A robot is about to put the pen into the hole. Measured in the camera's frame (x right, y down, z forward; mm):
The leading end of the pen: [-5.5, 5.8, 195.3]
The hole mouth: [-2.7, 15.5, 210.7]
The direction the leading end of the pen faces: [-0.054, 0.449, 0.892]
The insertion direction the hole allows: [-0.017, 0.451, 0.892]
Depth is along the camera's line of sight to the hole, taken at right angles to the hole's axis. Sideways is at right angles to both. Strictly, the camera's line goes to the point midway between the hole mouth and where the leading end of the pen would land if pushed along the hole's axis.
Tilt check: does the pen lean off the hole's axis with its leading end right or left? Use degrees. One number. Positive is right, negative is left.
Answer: -2
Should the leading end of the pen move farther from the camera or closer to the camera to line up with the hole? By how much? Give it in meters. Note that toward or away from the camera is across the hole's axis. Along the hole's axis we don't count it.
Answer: 0.0018 m closer
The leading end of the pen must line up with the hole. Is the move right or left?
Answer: right
